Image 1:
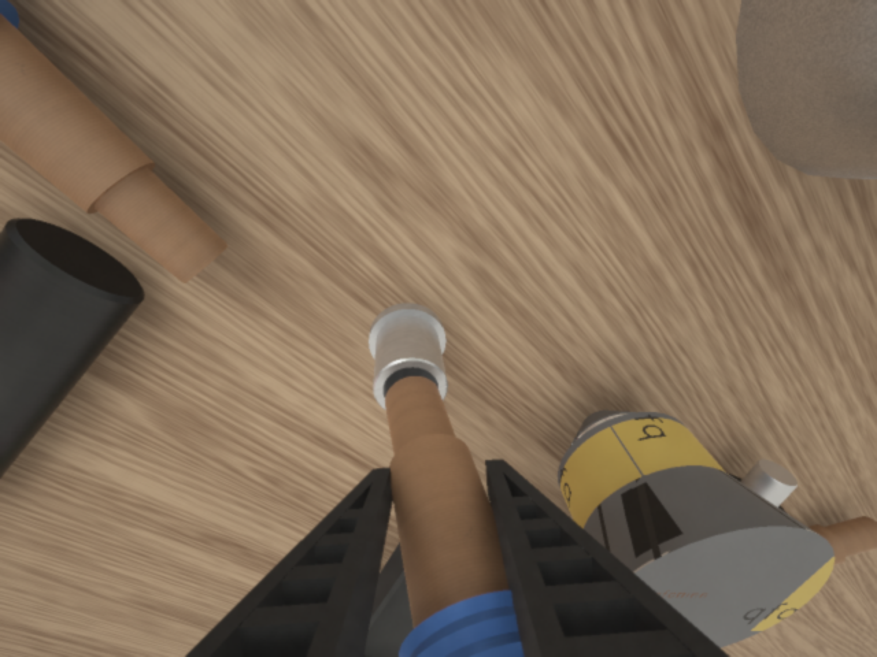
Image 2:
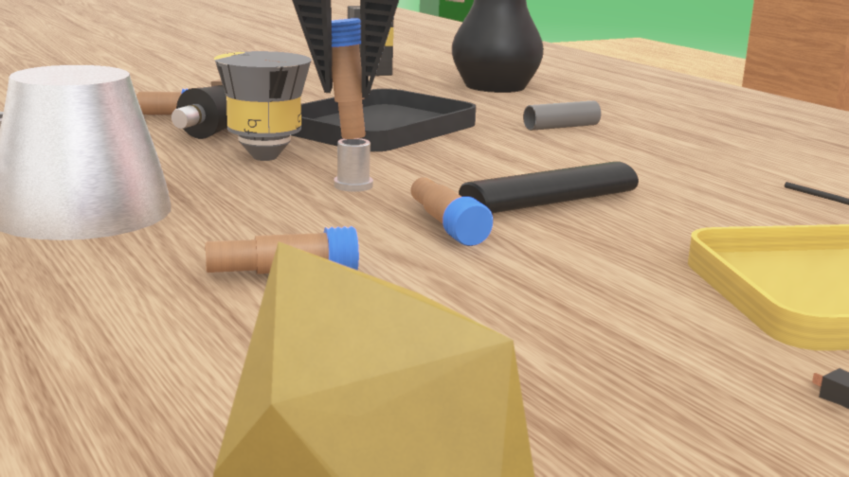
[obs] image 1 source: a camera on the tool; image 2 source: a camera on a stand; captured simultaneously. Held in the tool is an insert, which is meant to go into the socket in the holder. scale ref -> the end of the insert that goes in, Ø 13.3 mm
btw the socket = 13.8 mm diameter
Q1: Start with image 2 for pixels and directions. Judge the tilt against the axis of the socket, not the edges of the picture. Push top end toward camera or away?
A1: toward

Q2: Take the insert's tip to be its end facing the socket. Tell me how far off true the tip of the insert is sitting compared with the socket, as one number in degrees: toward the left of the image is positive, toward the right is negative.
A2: -7°
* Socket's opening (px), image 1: (410, 390)
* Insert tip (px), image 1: (412, 397)
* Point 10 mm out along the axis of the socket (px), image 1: (412, 417)
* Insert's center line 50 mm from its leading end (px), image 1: (473, 623)
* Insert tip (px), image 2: (353, 136)
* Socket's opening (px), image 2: (353, 141)
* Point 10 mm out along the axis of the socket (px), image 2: (354, 124)
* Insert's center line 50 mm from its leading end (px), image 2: (344, 47)
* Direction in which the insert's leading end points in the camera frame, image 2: [0.09, 0.95, 0.29]
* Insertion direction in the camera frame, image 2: [-0.04, 0.94, 0.33]
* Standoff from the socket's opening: 3 mm
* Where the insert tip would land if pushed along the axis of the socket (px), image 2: (353, 141)
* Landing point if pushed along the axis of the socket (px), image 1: (411, 389)
